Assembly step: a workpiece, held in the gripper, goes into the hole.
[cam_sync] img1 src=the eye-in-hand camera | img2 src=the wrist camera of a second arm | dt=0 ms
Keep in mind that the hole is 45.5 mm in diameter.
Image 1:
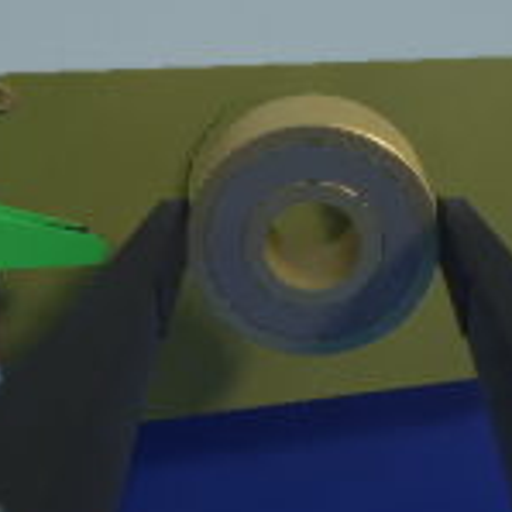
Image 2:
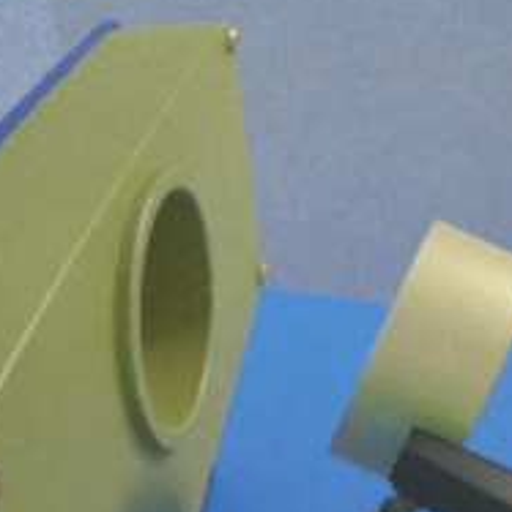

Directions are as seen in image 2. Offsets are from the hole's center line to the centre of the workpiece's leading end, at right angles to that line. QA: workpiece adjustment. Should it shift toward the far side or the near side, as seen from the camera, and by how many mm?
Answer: Far side, 5 mm
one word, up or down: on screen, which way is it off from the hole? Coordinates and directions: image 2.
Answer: down
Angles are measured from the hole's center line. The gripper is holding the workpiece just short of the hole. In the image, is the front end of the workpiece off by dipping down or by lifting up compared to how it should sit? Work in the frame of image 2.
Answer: up
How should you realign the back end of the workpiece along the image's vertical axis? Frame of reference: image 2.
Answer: Tilt it up
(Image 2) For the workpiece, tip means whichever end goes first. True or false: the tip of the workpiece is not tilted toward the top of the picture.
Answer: False
